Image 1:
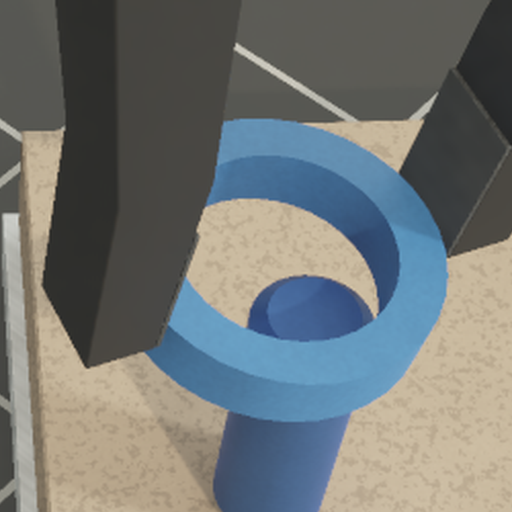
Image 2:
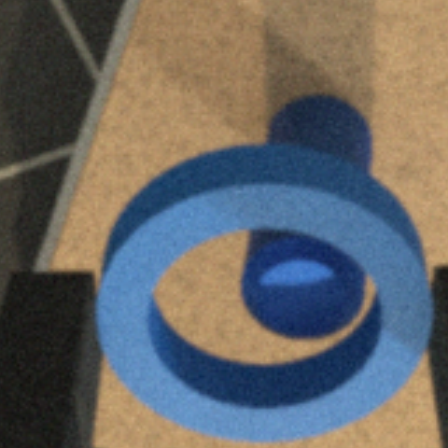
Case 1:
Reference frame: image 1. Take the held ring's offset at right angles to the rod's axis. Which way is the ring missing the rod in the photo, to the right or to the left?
It's missing it to the left.

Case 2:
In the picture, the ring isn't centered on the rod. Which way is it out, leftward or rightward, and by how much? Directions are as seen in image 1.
Leftward, 6.0 mm

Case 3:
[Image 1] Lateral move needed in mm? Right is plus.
6.0 mm

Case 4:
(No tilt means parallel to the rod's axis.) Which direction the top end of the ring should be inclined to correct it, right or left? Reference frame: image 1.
It should be inclined to the left.
